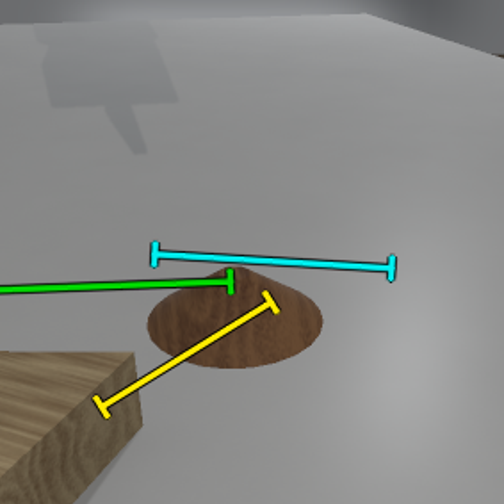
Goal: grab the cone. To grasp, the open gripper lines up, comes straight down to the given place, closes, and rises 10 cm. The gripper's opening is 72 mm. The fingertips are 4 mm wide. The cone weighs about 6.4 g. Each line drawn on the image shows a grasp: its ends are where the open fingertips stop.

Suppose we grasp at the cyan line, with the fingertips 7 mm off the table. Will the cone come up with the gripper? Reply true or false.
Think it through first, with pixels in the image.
Open fingertips: [154, 254] and [391, 268]
Way in: clear.
Between the pads: nothing. They close 5 mm short of it.
Answer: false
